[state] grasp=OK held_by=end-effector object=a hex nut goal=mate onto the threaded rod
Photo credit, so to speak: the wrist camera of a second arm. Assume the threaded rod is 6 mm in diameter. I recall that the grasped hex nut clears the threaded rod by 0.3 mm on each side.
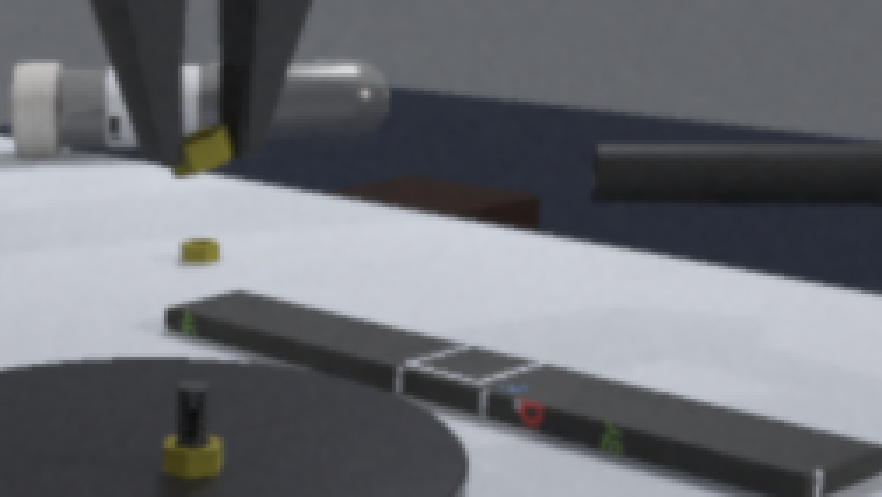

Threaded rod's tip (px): (193, 385)
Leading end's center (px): (204, 165)
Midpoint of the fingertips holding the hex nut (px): (200, 159)
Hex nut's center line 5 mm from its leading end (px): (193, 138)
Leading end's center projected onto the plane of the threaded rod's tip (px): (201, 390)
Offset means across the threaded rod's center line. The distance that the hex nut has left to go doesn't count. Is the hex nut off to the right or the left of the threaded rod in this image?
The right
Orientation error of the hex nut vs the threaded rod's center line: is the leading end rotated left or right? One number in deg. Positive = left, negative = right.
-21.5
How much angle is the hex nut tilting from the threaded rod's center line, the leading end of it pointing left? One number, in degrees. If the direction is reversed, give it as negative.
-21.5
